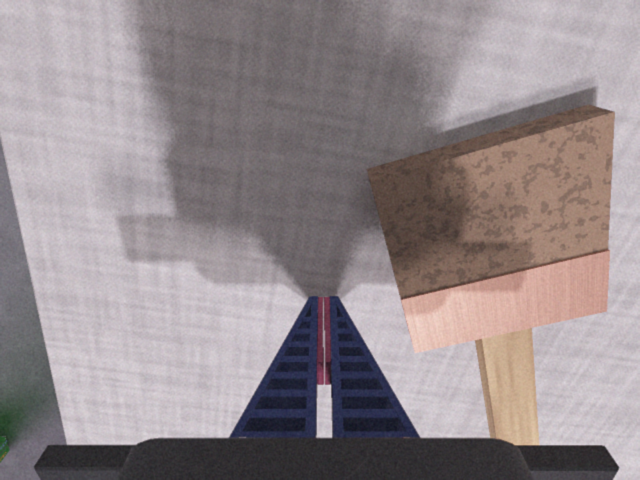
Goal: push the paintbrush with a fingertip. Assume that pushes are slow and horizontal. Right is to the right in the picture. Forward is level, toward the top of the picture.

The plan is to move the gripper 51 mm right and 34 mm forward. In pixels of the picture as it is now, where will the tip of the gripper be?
(479, 225)

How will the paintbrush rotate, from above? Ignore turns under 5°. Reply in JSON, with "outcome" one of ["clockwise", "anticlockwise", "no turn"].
{"outcome": "clockwise"}
